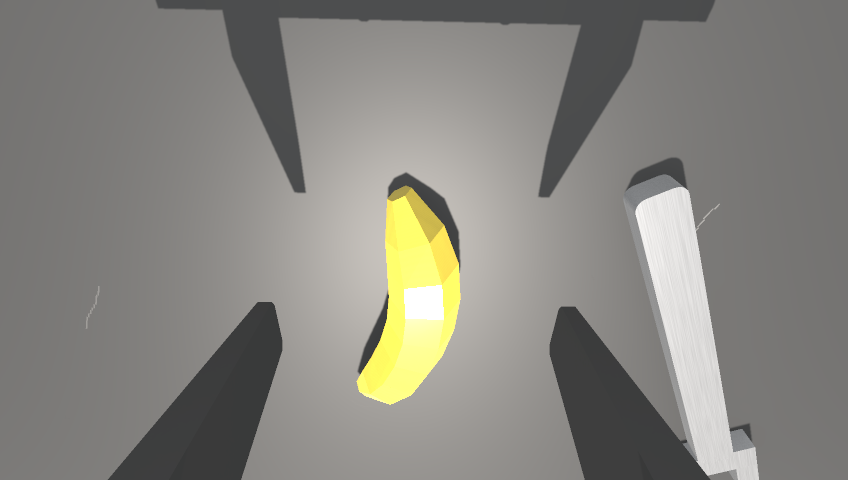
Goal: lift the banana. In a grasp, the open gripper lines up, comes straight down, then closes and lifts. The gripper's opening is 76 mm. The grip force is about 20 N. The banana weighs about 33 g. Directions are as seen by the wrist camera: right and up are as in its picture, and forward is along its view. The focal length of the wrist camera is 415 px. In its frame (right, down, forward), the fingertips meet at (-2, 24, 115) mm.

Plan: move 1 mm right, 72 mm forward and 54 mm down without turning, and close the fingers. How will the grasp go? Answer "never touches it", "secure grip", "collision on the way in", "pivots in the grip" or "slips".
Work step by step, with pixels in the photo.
Open fingertips: (336, 411) and (505, 413)
Their height above the table: 12 mm
Way in: clear.
Between the pads: nothing. They close 1 mm to the side of it.
Answer: never touches it
